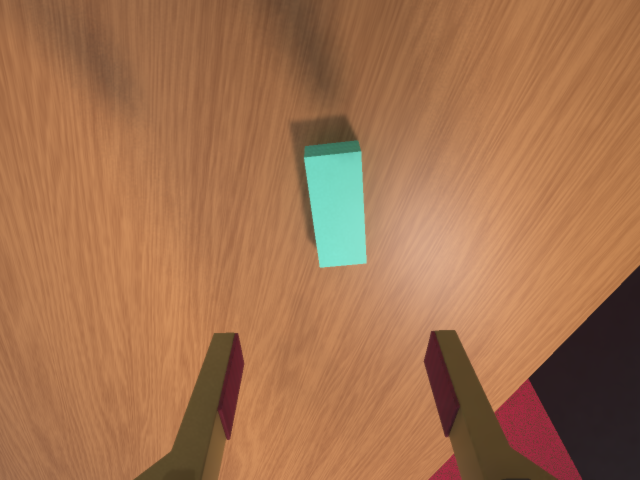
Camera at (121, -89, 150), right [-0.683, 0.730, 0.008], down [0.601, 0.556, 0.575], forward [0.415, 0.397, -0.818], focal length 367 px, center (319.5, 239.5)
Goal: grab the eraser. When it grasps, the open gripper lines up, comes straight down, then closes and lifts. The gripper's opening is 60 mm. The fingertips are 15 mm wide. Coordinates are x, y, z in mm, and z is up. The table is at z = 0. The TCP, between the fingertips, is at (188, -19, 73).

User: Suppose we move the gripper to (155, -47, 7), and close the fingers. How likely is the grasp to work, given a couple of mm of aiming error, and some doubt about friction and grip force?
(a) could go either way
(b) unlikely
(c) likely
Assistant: c

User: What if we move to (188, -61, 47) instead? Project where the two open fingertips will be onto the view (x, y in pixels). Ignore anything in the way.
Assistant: (152, 231) and (331, 229)

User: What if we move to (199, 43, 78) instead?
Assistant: (352, 442) and (506, 440)

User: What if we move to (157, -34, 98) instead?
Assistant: (250, 343) and (527, 340)

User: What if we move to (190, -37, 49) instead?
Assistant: (207, 273) and (376, 271)

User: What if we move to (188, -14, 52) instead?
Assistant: (260, 307) and (420, 305)

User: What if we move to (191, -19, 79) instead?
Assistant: (234, 367) and (426, 365)

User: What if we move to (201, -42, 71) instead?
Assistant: (159, 330) and (348, 328)

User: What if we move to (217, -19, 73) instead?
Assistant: (194, 386) and (363, 384)
